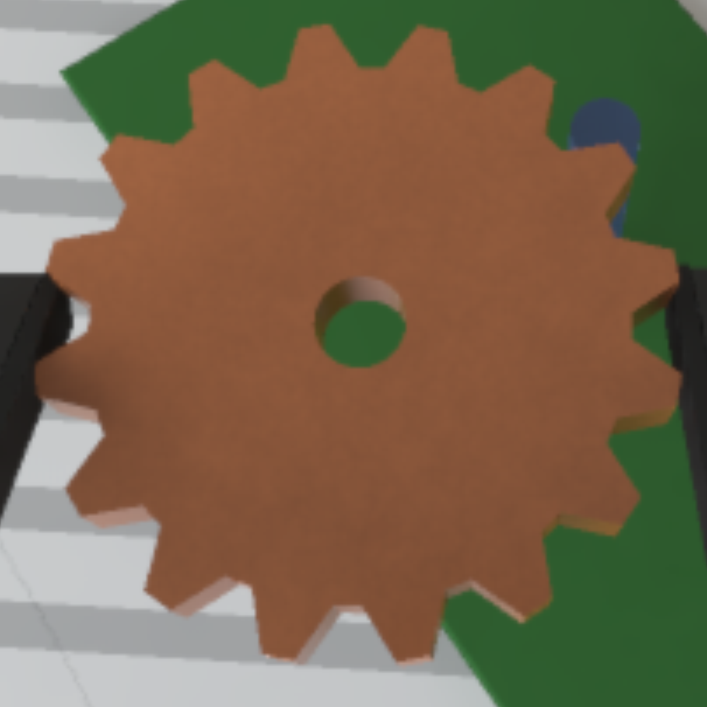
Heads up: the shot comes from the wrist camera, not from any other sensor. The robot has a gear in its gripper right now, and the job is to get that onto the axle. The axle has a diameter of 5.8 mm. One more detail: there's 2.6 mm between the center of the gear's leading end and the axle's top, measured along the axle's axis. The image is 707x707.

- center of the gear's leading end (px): [366, 343]
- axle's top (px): [605, 130]
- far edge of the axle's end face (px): [605, 98]
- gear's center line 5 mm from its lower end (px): [362, 328]
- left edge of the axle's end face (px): [570, 129]
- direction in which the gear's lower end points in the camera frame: [-0.01, 0.37, 0.93]
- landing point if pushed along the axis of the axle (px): [368, 353]
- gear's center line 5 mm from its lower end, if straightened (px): [363, 321]
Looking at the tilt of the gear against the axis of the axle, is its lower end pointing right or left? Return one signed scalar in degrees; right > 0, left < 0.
0
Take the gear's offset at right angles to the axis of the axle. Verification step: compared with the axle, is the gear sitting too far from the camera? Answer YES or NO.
NO
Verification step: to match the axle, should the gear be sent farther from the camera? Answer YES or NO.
YES
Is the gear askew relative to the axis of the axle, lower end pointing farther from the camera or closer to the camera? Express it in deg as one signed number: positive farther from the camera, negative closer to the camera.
+6
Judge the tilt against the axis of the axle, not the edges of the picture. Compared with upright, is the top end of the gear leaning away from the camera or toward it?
toward
